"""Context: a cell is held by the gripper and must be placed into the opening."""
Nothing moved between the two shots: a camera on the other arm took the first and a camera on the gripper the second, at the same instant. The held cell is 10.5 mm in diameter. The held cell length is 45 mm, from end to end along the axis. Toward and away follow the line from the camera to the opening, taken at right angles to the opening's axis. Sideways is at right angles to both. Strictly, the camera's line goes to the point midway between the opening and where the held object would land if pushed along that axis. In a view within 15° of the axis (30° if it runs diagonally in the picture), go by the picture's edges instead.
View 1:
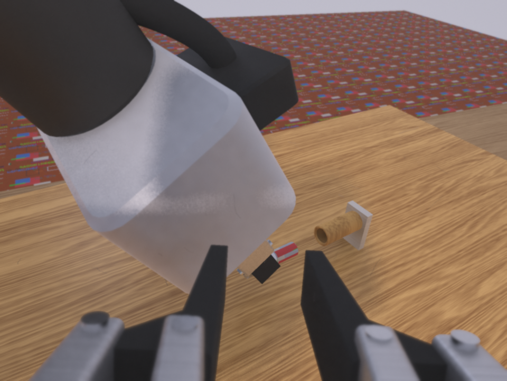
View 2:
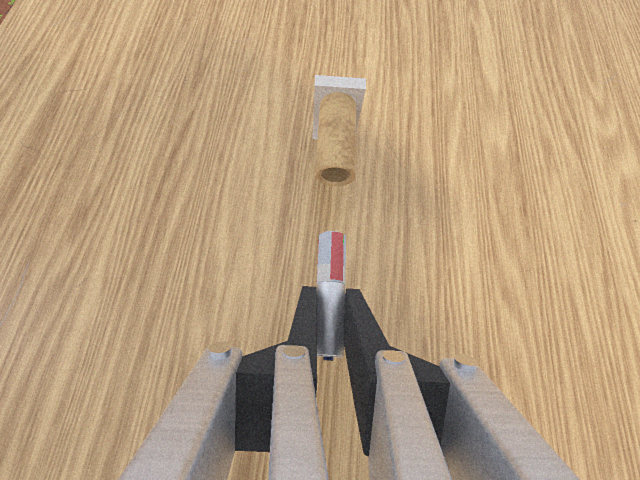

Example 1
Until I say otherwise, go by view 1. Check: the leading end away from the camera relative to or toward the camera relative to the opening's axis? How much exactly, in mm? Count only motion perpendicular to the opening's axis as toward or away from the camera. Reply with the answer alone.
away, 0.3 mm
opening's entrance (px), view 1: [320, 236]
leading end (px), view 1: [294, 248]
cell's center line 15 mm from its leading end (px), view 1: [277, 255]
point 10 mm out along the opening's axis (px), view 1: [310, 240]
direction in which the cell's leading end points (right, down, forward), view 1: [0.82, -0.29, 0.49]
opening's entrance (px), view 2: [335, 177]
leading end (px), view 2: [332, 235]
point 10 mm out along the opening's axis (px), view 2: [334, 198]
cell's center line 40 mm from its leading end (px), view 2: [328, 344]
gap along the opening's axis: 26.2 mm
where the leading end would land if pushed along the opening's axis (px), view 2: [334, 177]
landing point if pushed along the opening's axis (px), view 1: [320, 236]
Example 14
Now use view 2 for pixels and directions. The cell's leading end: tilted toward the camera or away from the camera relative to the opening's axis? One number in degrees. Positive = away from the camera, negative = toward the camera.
0
